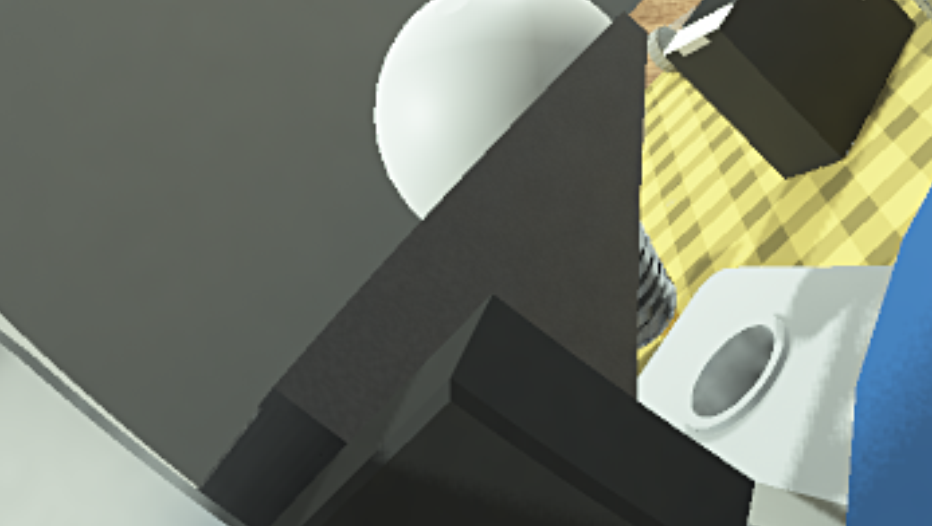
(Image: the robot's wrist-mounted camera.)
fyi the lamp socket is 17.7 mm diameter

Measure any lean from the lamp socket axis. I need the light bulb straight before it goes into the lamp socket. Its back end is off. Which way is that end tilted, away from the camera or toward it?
Toward the camera.
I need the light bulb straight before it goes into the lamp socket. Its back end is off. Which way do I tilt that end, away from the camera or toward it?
Away from the camera.
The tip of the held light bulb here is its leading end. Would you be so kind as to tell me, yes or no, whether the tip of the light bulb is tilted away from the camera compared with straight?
Yes
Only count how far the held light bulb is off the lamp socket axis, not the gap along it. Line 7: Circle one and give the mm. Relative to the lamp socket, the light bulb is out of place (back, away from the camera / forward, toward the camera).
Forward, toward the camera, 5 mm
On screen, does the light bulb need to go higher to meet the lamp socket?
Yes
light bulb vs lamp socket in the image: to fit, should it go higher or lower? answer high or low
high
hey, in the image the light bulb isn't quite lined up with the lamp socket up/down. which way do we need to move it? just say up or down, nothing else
up
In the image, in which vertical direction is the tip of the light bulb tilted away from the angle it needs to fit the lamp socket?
Down
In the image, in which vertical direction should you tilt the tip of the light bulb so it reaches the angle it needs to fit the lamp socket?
Up
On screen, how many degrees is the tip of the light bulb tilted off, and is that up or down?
14°, down
